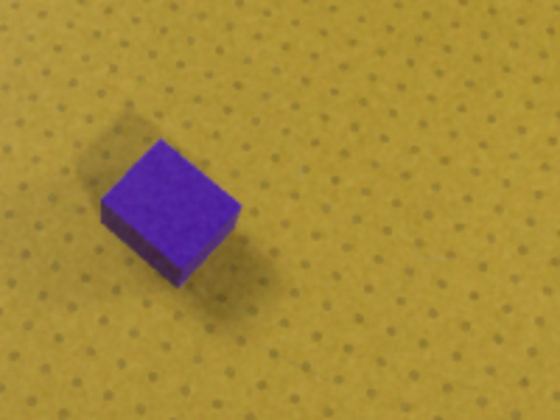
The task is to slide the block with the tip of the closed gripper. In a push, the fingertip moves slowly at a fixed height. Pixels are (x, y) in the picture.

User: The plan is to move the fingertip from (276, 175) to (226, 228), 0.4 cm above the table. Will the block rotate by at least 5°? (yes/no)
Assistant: yes
